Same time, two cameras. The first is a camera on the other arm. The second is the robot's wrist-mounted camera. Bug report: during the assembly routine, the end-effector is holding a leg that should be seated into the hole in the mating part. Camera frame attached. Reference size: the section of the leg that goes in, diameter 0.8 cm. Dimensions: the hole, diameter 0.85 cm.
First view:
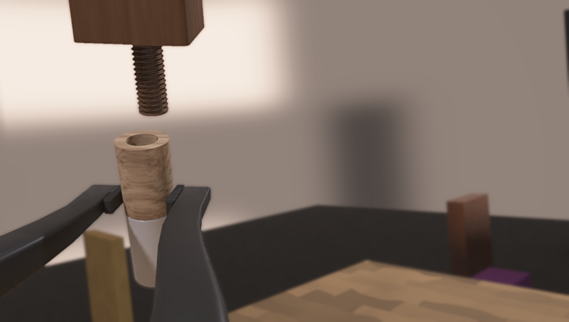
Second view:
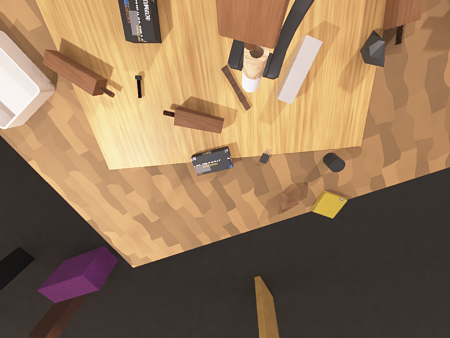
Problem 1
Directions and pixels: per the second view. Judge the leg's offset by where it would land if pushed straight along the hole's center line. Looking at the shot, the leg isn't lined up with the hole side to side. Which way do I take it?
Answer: Right
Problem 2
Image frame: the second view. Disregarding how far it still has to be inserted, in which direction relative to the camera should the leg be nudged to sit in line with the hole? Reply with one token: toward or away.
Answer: away
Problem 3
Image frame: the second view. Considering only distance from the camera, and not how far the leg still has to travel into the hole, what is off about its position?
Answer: It is too close to the camera
